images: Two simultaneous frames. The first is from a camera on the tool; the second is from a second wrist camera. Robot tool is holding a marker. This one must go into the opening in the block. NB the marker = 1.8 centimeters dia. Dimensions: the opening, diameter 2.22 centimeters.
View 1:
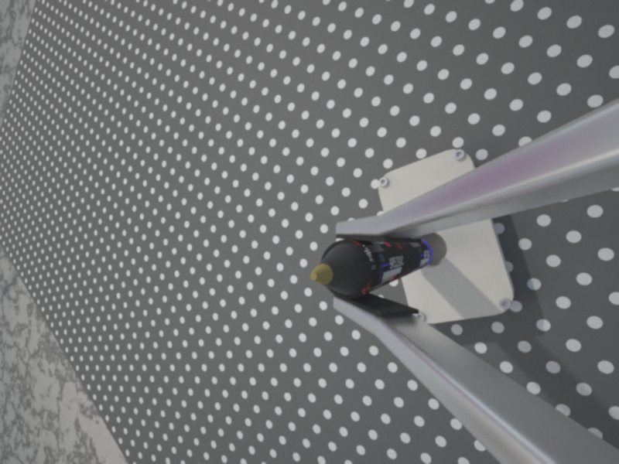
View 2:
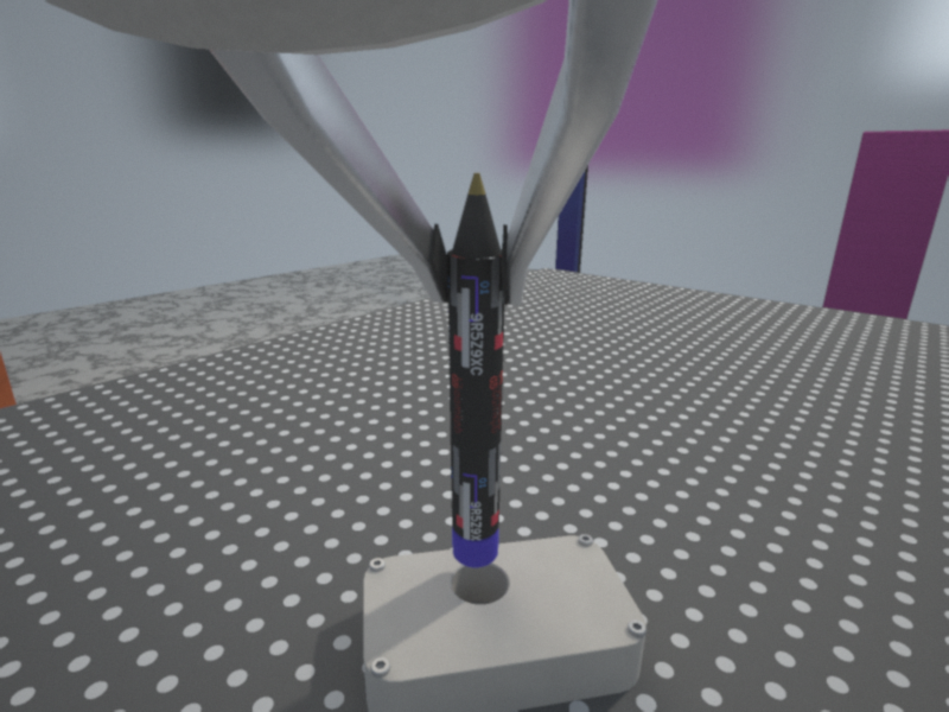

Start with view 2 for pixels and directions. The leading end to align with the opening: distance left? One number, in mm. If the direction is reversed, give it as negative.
-1.9
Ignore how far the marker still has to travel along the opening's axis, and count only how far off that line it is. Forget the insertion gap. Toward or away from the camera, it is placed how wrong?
Too far away from the camera
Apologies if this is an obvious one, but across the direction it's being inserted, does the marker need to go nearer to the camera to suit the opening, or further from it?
nearer
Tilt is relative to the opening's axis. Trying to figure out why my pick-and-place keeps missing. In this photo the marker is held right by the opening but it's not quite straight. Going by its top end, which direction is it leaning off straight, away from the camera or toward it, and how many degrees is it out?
Toward the camera, 4°
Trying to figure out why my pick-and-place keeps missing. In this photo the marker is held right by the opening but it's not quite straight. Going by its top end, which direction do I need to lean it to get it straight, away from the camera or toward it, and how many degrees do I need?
Away from the camera, 4°
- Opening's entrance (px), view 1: (427, 249)
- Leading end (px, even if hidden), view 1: (417, 253)
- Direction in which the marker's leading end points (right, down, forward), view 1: [0.45, 0.01, 0.89]
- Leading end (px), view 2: (475, 552)
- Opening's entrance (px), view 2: (479, 581)
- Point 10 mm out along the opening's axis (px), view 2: (480, 560)
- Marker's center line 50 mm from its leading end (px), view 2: (475, 443)
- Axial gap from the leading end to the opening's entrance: 10.7 mm
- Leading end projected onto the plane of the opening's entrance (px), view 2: (475, 574)
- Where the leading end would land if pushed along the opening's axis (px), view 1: (421, 252)
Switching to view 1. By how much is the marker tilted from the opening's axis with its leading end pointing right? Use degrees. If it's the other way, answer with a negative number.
-4
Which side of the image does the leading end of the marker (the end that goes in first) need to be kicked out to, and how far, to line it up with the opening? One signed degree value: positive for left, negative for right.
-4°
